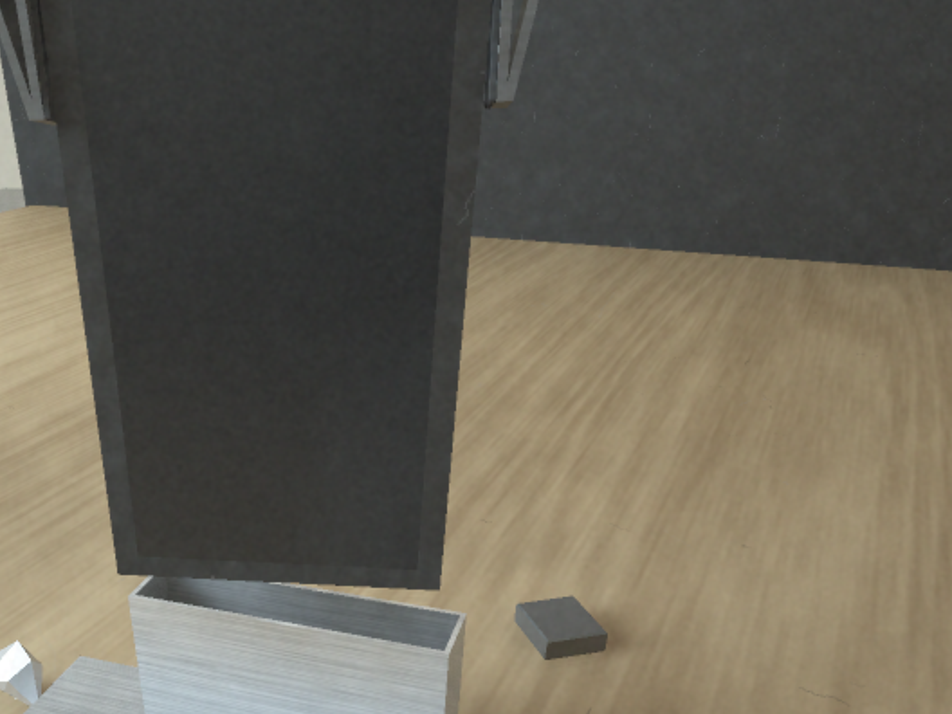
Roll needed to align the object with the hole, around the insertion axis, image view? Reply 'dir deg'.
cw 14

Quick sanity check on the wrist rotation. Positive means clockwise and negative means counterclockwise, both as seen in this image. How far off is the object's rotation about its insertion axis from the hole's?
-14°

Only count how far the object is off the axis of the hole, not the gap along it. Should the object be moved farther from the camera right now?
Yes

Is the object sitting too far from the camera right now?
No

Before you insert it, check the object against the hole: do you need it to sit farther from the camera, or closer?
Farther

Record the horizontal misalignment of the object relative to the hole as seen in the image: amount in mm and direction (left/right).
3 mm left

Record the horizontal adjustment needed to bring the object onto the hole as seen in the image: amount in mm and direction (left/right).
3 mm right

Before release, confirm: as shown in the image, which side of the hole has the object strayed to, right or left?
Left
